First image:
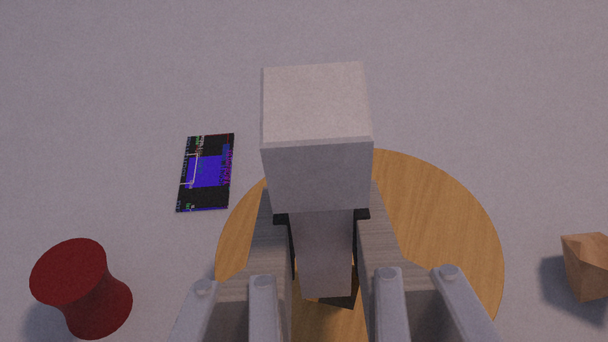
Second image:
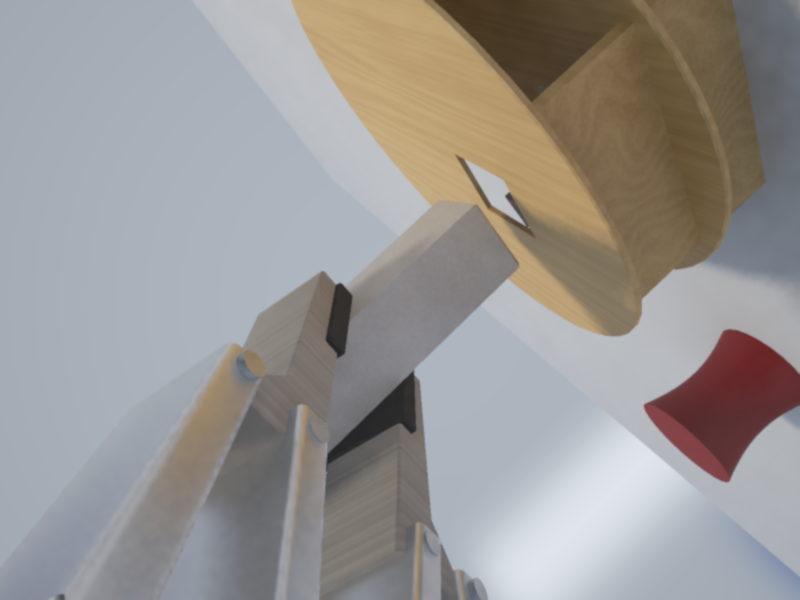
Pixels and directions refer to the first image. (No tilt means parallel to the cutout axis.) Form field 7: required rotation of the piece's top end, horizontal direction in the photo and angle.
Left, 2°
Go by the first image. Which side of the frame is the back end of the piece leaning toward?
Right
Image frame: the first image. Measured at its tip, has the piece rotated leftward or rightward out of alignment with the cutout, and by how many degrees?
Leftward, 2°
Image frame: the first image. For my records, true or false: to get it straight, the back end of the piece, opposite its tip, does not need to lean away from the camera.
False
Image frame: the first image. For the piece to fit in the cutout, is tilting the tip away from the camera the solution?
No
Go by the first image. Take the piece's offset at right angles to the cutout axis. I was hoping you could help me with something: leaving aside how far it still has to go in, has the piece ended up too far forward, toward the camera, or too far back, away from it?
forward
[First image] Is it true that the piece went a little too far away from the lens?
No
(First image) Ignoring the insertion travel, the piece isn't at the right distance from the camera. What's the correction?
Move it farther from the camera.
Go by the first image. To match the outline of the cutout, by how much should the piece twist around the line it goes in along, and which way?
Clockwise, 18°.
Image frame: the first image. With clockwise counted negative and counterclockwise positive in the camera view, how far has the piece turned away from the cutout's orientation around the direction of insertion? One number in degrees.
+18°
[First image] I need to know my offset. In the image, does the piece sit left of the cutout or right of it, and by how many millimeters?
Left of it, 3.7 mm
